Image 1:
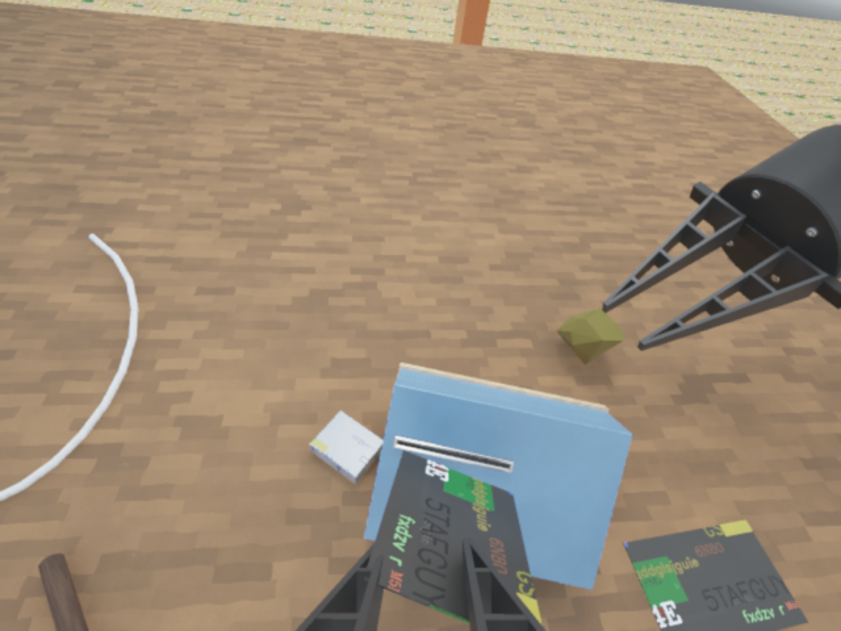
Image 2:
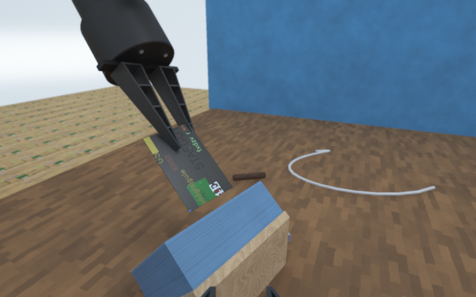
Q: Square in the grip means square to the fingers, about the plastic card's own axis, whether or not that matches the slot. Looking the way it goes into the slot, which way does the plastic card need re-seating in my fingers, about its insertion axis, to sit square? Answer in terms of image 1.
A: Counterclockwise
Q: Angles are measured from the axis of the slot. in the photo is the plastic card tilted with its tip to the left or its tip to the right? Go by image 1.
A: right
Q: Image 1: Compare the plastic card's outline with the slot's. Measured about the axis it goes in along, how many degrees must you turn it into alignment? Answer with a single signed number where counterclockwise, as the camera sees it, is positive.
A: +9 degrees
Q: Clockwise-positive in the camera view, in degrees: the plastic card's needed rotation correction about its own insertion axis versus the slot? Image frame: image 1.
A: -9°
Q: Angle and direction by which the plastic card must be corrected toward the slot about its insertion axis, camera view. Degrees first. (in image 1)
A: 9° counterclockwise
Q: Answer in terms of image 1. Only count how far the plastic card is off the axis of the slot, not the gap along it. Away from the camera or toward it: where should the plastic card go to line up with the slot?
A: Toward it
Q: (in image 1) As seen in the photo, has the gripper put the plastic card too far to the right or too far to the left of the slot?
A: It has put it too far to the right.
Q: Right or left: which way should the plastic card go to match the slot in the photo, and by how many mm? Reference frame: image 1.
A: Left, 1.7 mm
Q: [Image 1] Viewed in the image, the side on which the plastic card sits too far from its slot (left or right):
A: Right
